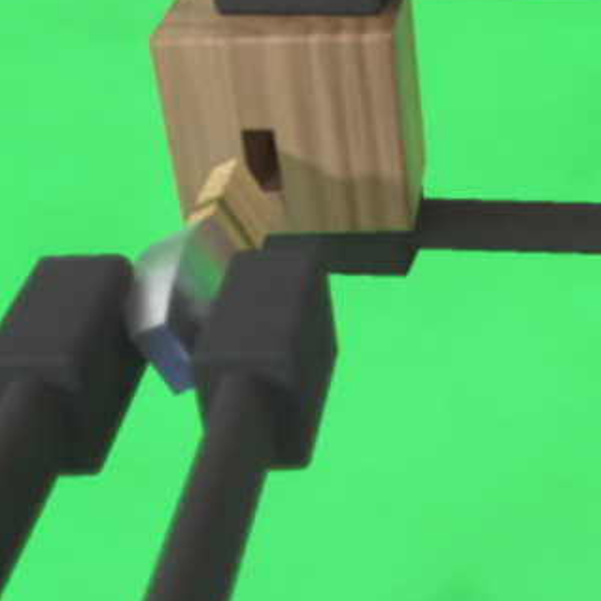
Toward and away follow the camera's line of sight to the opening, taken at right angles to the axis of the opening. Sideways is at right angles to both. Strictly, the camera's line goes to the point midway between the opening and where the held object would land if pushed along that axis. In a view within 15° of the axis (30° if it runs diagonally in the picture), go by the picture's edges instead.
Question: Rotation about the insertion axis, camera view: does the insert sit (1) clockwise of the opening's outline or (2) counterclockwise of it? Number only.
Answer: 2

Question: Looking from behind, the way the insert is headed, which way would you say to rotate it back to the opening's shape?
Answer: Clockwise.

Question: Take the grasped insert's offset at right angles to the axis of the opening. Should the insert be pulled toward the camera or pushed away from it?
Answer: pulled

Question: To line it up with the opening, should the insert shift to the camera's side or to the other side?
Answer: the camera's side

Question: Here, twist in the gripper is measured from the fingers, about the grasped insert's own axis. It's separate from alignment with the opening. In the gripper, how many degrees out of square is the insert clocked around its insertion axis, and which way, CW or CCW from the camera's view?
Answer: 24° CCW
